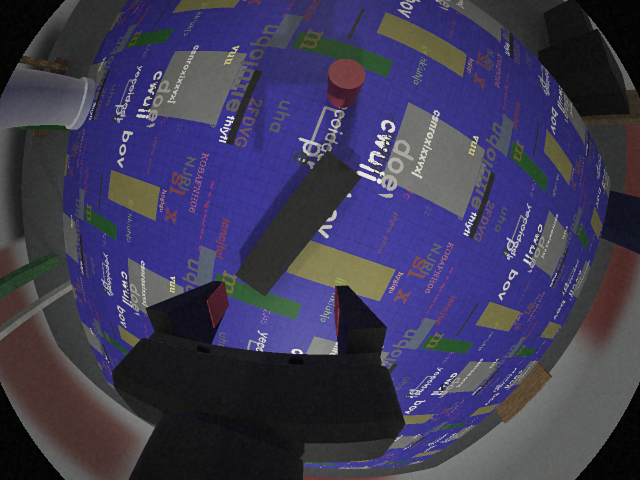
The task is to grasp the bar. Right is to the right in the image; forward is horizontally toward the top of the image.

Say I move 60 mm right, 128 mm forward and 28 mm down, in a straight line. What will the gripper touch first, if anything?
Nothing

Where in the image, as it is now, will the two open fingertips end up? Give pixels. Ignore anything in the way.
(324, 87) and (421, 98)

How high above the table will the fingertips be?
64 mm

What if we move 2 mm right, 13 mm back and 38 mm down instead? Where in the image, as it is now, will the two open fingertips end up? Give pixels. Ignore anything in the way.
(250, 285) and (333, 287)

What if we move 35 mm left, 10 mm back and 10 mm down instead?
(192, 295) and (278, 303)

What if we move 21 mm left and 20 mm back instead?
(205, 316) and (299, 324)

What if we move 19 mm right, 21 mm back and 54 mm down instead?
(274, 285) and (352, 286)

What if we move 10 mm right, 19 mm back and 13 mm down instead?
(251, 309) and (347, 312)

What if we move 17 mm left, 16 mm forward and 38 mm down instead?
(223, 249) and (308, 250)

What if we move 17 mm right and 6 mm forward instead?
(250, 286) and (363, 289)

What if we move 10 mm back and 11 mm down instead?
(235, 299) and (333, 303)
